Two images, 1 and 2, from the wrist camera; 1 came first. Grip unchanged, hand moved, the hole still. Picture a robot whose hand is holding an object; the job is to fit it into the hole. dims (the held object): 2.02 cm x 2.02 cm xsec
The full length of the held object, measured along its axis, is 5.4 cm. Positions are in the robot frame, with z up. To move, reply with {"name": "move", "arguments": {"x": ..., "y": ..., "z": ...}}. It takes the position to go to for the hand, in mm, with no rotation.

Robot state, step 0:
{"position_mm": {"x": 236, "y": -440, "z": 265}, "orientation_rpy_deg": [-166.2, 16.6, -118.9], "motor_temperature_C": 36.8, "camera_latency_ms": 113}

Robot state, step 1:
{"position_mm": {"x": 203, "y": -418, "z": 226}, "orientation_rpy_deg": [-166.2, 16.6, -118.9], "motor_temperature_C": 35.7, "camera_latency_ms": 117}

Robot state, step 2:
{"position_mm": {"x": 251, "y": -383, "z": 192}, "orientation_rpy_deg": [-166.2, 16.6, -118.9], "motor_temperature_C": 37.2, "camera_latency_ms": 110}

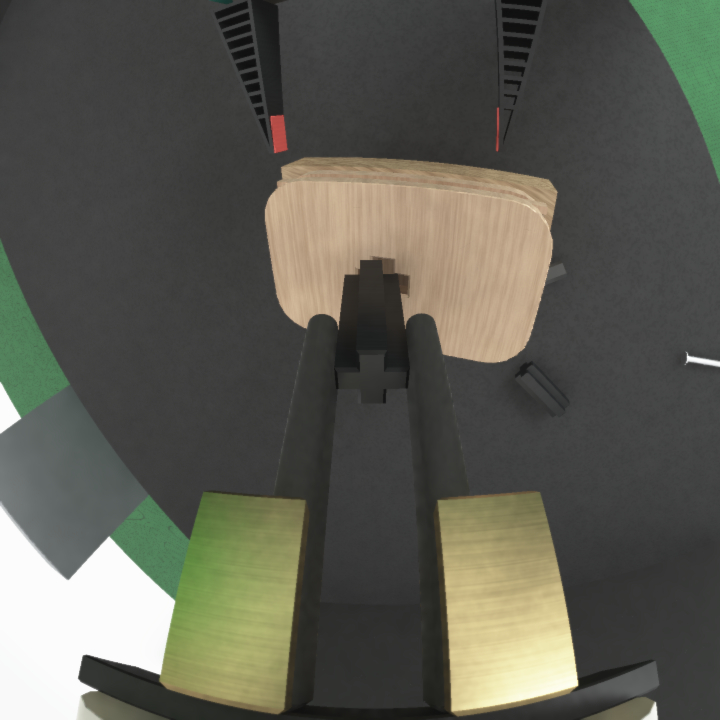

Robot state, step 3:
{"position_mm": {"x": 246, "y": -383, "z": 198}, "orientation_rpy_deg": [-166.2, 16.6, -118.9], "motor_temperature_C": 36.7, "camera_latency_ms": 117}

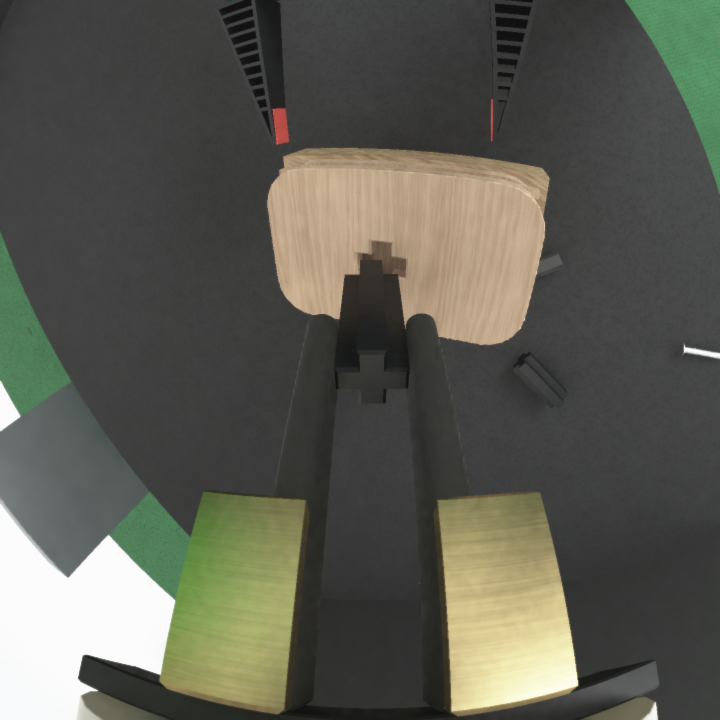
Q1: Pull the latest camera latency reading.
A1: 117 ms

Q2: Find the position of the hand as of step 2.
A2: {"x": 251, "y": -383, "z": 192}
